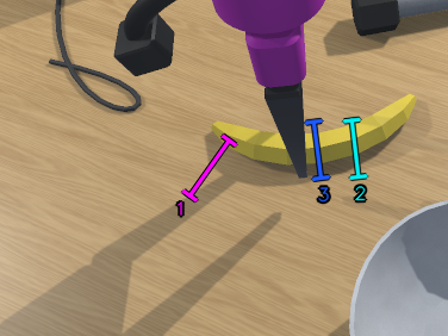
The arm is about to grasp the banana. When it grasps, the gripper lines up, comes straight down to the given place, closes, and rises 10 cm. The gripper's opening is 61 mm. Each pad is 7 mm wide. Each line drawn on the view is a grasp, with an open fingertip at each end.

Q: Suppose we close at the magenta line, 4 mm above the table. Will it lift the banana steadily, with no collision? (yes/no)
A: no
